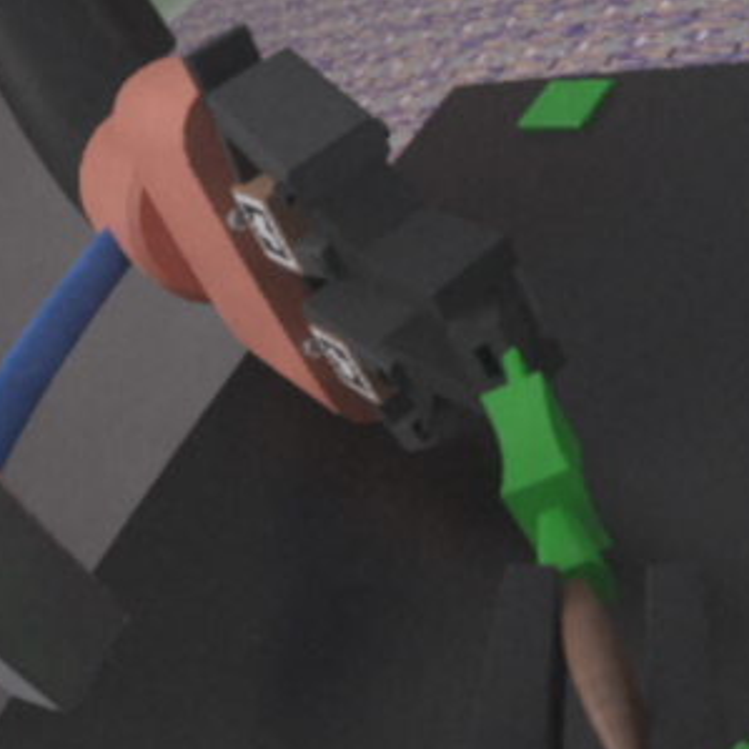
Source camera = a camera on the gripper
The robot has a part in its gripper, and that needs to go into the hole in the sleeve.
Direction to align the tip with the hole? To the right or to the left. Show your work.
Tip at (516, 365), hole at (488, 362)
Gap along the axis ≈ 3.2 mm
Pushed straight in, it lands at (516, 353)
Its miss has a component of 27.9 px to the right
Scale that way ≈ 6.54 px/mm
Offset = 27.9 / 6.54 = 4.3 mm
Final answer: Left
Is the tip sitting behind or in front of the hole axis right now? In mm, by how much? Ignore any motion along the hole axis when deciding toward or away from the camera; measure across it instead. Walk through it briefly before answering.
Tip at (516, 365), hole at (488, 362)
Gap along the axis ≈ 3.2 mm
Pushed straight in, it lands at (516, 353)
Its miss has a component of 10.4 px toward the viewer
Scale that way ≈ 5.13 px/mm
Offset = 10.4 / 5.13 = 2.0 mm
Final answer: In front, 2.0 mm
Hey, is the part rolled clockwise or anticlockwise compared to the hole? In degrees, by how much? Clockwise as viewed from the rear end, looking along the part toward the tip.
Anticlockwise, 1°
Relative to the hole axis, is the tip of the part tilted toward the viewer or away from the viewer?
Away
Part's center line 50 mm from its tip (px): (589, 625)
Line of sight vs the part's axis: 36°
